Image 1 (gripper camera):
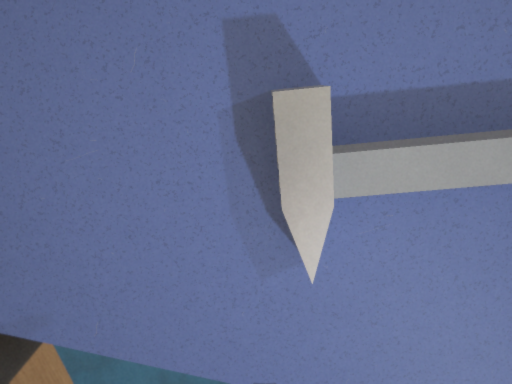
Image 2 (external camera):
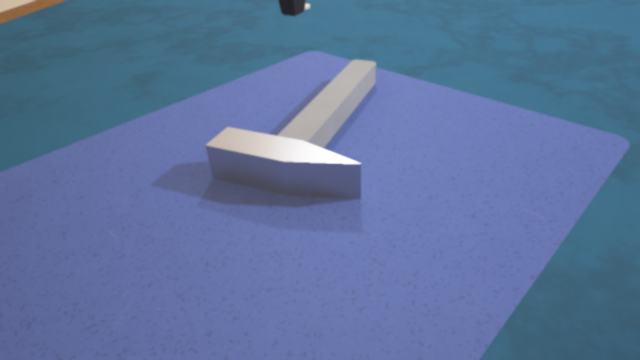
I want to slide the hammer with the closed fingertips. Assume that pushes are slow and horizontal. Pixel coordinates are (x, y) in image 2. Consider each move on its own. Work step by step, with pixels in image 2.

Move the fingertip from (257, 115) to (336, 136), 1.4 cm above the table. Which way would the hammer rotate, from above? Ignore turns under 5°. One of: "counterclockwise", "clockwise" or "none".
Center of mass: (279, 156)
Looking along the push, its line passes 4.8 cm left of the center of mass.
Pushing on the left turns it clockwise.
Answer: clockwise

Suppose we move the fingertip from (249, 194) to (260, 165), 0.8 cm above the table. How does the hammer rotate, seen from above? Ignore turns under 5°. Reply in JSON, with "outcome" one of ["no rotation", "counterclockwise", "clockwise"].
Center of mass: (279, 156)
Looking along the push, its line passes 1.5 cm left of the center of mass.
Pushing on the left turns it clockwise.
Answer: {"outcome": "clockwise"}

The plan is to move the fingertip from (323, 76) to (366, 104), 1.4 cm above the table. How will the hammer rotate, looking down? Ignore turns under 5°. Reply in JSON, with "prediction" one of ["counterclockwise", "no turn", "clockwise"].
Center of mass: (279, 156)
Looking along the push, its line passes 10.7 cm left of the center of mass.
Pushing on the left turns it clockwise.
Answer: {"prediction": "clockwise"}

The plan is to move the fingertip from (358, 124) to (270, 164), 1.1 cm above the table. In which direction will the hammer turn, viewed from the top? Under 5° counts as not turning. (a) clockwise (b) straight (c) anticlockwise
Center of mass: (279, 156)
Looking along the push, its line passes 0.1 cm right of the center of mass.
The fingertip meets that side 63° from head-on, so it slides along it, and the force ends up right of the center of mass.
That turns it counterclockwise.
Answer: c

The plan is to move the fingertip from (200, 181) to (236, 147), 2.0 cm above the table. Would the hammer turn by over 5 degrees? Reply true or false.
Center of mass: (279, 156)
Looking along the push, its line passes 3.4 cm left of the center of mass.
Pushing on the left turns it clockwise.
Answer: true

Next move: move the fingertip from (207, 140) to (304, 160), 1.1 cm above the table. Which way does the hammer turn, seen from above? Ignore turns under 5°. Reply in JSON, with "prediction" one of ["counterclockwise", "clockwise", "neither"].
Center of mass: (279, 156)
Looking along the push, its line passes 0.6 cm left of the center of mass.
Pushing on the left turns it clockwise.
Answer: {"prediction": "clockwise"}
